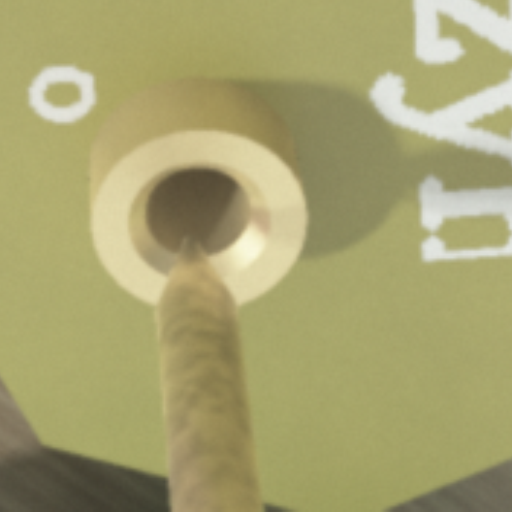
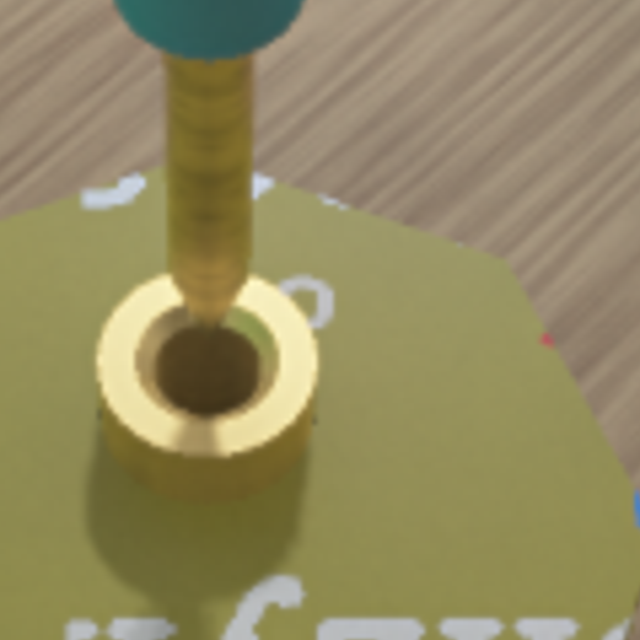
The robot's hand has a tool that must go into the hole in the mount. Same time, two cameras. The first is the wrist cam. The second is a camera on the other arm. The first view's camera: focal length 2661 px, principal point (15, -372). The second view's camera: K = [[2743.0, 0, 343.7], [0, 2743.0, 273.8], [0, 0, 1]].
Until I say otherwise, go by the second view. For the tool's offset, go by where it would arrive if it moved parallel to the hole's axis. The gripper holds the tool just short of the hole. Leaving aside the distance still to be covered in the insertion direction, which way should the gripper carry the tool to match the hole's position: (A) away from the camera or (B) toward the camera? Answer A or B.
B
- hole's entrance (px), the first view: (199, 222)
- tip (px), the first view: (189, 240)
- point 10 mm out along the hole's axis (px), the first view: (209, 320)
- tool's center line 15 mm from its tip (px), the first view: (205, 395)
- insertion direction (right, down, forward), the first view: [0.00, -0.37, 0.93]
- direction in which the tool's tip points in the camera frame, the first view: [0.00, -0.37, 0.93]
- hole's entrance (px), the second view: (207, 359)
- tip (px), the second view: (209, 333)
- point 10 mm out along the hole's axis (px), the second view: (207, 271)
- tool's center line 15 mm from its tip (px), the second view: (209, 192)
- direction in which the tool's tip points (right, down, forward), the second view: [-0.04, 0.54, 0.84]
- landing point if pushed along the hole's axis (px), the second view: (209, 350)
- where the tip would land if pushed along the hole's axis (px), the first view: (187, 222)
